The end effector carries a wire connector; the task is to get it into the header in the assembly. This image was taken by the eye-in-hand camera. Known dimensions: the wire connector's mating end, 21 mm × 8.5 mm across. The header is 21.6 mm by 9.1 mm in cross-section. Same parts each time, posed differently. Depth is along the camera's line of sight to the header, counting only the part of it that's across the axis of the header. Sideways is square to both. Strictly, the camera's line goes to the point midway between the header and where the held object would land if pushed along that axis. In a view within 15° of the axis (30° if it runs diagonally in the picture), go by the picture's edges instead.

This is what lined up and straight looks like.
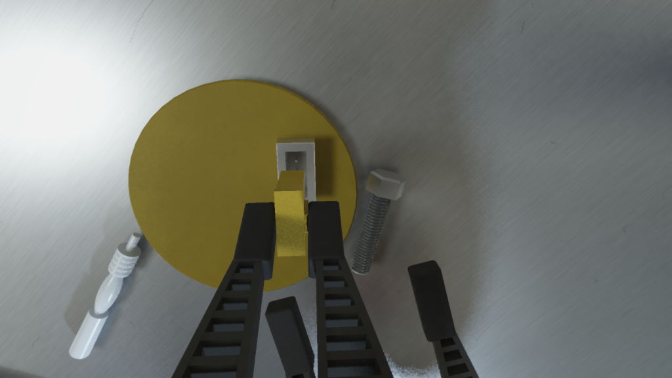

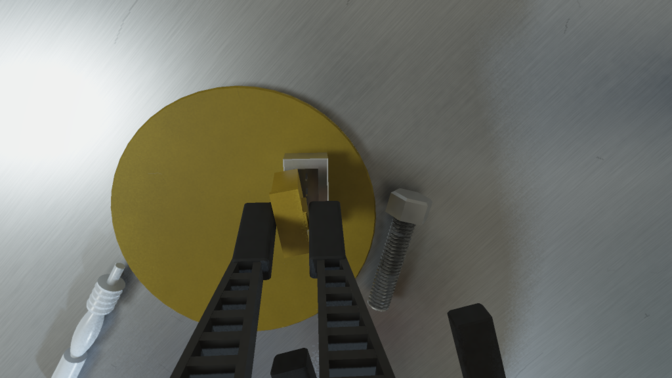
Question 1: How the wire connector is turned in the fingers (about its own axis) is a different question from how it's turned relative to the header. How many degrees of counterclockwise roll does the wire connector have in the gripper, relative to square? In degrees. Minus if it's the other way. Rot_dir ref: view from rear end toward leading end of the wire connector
+9.0
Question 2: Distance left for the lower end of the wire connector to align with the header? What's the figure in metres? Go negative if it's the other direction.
-0.0056
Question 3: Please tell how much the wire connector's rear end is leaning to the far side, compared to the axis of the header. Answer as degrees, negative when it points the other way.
+2.5
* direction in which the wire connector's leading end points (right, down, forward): [-0.09, -0.33, 0.94]
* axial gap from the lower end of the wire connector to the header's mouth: 0.0008 m

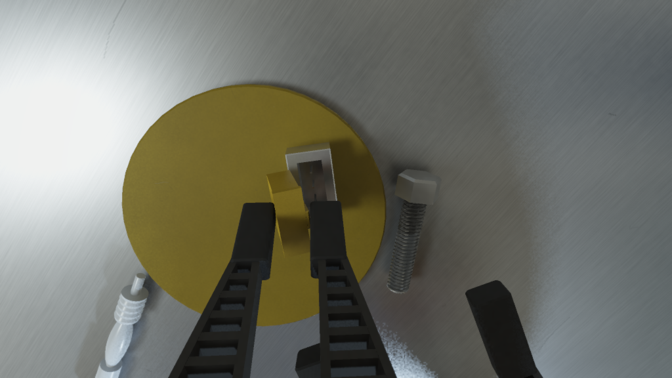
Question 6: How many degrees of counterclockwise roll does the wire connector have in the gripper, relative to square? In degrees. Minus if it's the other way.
+7.1
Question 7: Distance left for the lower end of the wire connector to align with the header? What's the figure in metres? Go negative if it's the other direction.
-0.0110
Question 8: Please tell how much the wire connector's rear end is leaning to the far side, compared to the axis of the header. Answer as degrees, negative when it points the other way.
-2.6
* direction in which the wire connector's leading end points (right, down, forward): [-0.25, -0.30, 0.92]
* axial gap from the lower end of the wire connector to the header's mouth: 0.0010 m

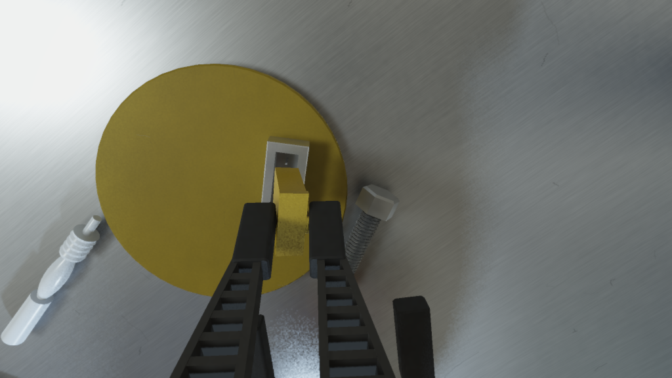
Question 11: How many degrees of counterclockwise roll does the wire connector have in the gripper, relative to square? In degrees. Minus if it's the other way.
-6.6
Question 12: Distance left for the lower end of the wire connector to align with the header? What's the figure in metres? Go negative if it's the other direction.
+0.0014
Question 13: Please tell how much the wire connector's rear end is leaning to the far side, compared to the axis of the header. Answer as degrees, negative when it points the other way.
+2.5
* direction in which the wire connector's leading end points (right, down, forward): [-0.20, -0.39, 0.90]
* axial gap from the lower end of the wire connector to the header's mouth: 0.0132 m

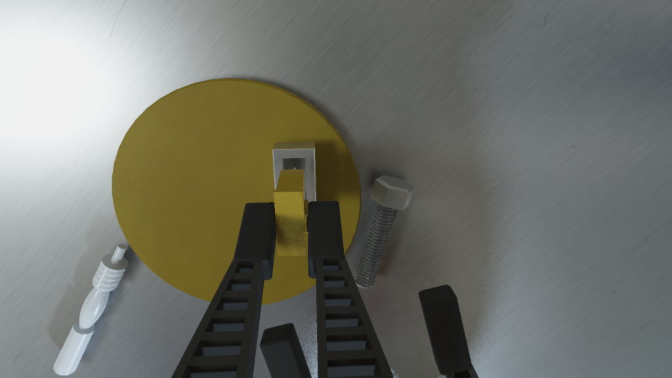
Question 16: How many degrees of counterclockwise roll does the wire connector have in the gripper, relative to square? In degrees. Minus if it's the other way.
0.0
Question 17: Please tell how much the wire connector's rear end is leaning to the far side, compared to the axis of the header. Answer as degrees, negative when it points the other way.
0.0
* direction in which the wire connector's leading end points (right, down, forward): [-0.05, -0.35, 0.94]
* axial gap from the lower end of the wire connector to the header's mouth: 0.0120 m

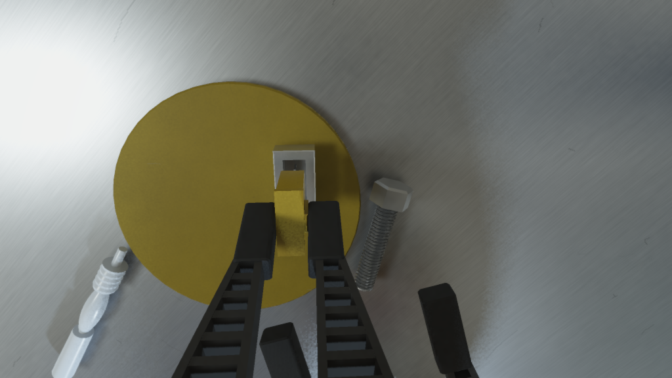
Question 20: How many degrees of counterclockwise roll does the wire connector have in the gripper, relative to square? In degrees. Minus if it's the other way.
0.0
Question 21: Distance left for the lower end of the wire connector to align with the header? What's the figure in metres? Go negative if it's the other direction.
+0.0001
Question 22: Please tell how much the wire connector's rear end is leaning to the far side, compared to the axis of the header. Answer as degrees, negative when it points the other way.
-0.1
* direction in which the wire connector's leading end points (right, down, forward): [-0.05, -0.32, 0.95]
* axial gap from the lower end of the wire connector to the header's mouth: 0.0130 m

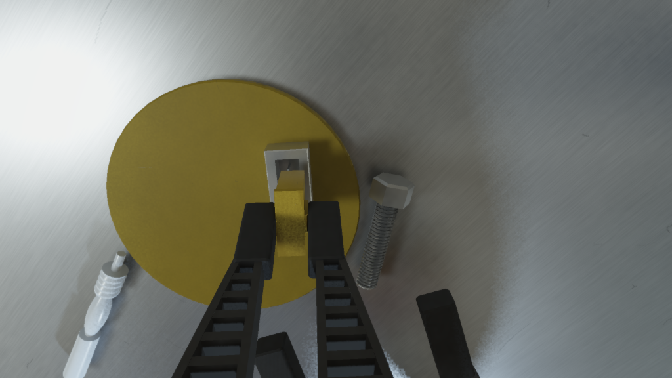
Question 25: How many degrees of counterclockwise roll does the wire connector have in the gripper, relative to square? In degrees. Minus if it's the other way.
0.0
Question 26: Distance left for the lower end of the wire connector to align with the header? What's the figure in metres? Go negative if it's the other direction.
+0.0025
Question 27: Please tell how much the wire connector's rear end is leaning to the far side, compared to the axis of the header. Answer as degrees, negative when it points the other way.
-2.8
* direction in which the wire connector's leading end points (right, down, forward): [-0.05, -0.32, 0.94]
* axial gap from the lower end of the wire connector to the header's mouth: 0.0073 m

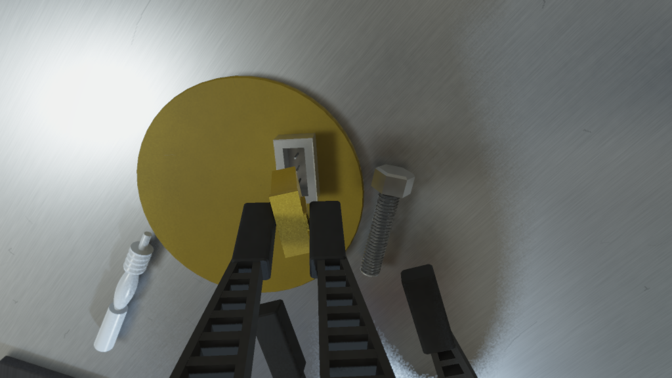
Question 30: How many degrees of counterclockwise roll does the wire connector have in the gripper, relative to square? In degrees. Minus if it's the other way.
+10.0
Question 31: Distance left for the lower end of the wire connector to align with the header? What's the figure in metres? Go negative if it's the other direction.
+0.0018
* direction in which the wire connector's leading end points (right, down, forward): [-0.12, -0.39, 0.91]
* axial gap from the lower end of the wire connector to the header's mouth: 0.0213 m
